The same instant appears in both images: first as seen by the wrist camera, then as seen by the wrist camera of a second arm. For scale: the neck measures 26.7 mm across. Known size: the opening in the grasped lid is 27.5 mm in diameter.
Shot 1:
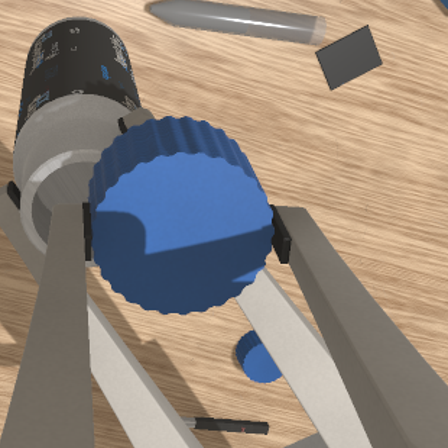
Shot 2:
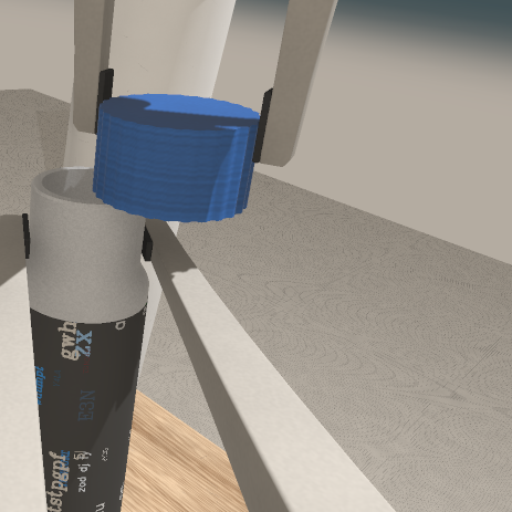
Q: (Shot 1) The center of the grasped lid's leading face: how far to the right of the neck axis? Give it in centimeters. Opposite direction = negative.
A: 1.74
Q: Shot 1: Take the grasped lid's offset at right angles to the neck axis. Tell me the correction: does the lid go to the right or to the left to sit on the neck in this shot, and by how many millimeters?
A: To the left, 17.4 millimeters
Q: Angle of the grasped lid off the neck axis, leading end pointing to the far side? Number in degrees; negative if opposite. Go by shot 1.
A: 0.0
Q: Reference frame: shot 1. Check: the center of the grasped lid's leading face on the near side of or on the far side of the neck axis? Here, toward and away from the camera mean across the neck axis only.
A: Near side
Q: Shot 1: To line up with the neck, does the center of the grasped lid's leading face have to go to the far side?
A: Yes
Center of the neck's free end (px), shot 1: (85, 211)
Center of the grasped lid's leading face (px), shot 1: (170, 193)
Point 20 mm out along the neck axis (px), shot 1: (87, 259)
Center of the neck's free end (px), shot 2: (89, 184)
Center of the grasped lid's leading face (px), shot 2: (167, 193)
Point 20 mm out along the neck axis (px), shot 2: (96, 97)
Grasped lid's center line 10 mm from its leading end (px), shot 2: (173, 149)
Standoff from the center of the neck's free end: 0.01 cm
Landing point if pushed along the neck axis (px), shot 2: (167, 194)
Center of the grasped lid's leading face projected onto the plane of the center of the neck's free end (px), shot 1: (170, 193)
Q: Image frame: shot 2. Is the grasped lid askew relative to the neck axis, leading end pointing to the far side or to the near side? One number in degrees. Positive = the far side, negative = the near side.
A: 0.0
